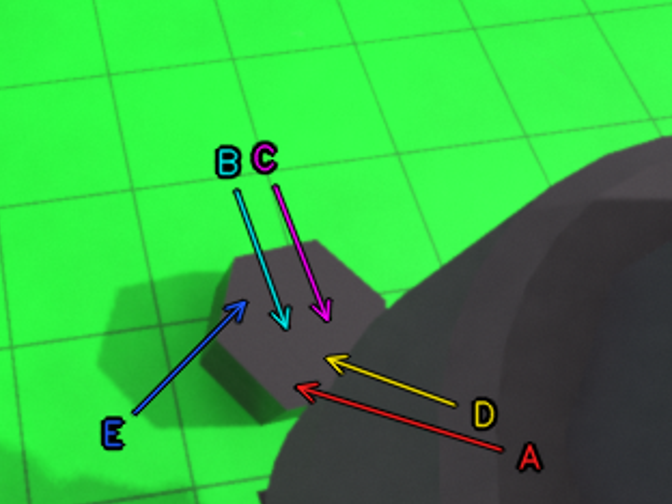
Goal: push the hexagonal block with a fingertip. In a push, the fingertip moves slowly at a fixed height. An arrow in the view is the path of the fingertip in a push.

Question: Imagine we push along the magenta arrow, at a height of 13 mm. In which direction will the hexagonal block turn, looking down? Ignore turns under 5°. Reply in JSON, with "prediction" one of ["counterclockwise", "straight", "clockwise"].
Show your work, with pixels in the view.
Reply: The push goes from (275, 187) to (327, 319).
In the view, it goes mostly down.
The center of mass is at (288, 333).
The push's line passes right of the center of mass.
Pushing down, right of the center of mass, turns it clockwise.
Answer: {"prediction": "clockwise"}
